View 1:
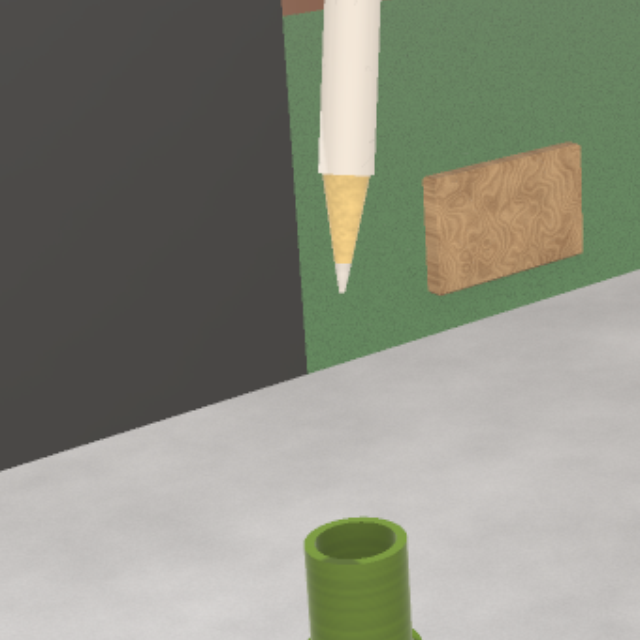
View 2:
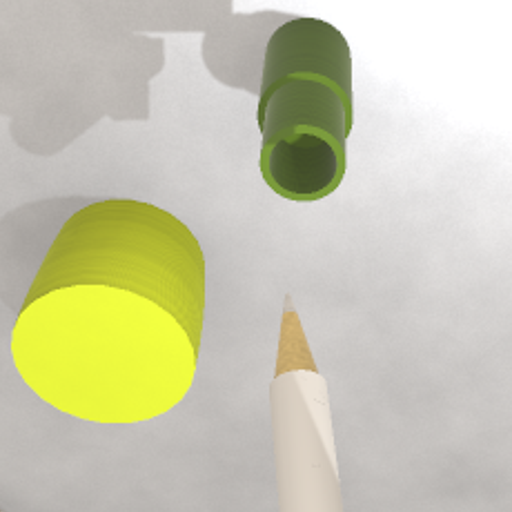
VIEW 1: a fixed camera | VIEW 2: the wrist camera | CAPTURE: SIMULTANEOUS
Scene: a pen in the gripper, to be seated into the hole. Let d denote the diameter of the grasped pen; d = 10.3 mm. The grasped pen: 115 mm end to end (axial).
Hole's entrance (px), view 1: (355, 540)
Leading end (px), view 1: (342, 292)
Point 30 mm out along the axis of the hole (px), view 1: (346, 398)
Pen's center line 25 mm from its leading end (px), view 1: (346, 158)
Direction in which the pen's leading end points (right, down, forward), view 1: [-0.04, 1.00, 0.07]
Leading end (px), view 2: (287, 294)
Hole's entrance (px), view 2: (302, 164)
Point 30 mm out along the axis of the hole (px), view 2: (299, 235)
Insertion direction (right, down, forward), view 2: [0.00, -0.64, 0.77]
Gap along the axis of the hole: 52 mm
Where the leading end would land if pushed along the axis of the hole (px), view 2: (295, 161)
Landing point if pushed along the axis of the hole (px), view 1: (357, 544)
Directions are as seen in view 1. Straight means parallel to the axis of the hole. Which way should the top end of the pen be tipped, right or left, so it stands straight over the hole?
It should be tipped left.
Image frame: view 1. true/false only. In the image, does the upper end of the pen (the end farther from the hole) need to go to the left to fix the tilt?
true
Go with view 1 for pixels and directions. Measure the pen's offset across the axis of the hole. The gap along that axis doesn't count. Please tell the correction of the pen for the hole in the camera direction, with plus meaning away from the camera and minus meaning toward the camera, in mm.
+2 mm
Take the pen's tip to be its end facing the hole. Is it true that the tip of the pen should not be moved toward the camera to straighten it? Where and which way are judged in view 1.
Yes
